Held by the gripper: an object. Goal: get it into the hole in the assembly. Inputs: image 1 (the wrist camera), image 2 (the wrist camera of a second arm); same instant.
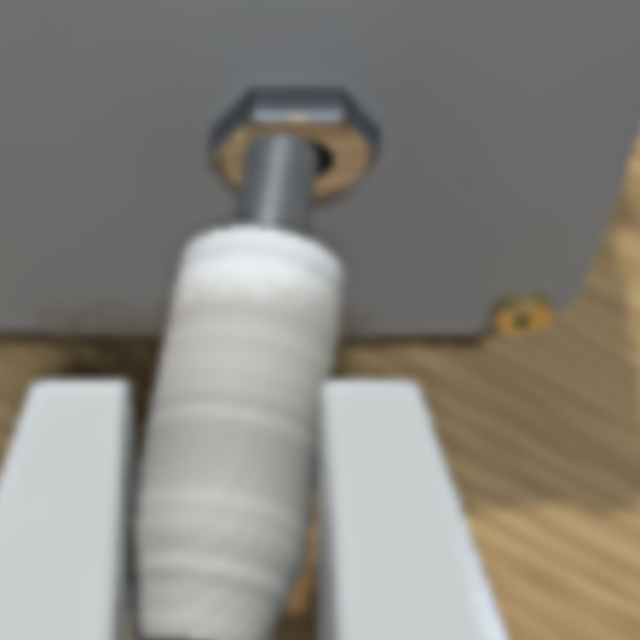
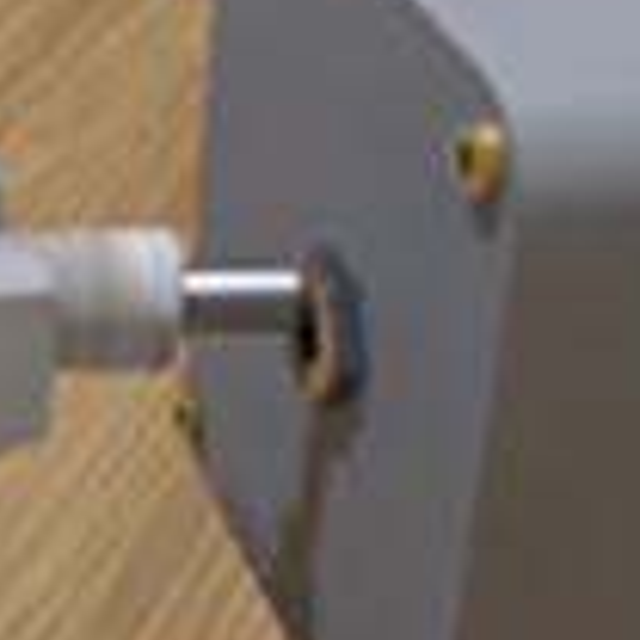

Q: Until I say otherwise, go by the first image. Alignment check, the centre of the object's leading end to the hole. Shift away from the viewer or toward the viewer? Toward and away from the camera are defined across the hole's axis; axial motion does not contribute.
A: away

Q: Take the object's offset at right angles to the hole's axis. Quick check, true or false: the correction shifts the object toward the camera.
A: False

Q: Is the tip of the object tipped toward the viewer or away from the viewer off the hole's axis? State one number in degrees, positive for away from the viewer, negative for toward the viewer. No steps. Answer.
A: 0

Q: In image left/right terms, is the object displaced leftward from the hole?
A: Yes

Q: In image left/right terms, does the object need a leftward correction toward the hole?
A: No

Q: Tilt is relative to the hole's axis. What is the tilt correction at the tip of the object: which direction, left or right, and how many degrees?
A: Left, 9°

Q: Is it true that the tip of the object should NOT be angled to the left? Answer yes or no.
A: no
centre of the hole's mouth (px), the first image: x=295, y=160
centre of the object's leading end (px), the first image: x=284, y=146
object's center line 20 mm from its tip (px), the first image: x=244, y=381
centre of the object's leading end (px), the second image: x=301, y=298
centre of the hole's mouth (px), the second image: x=307, y=331
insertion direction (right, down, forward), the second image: [0.98, -0.08, 0.20]
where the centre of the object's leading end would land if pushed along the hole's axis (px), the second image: x=306, y=298
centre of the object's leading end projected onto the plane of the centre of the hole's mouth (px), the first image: x=283, y=141

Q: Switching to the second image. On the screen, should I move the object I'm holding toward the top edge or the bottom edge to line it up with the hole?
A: bottom

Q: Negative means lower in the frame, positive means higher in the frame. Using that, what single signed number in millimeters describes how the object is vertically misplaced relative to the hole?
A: +2.7 mm
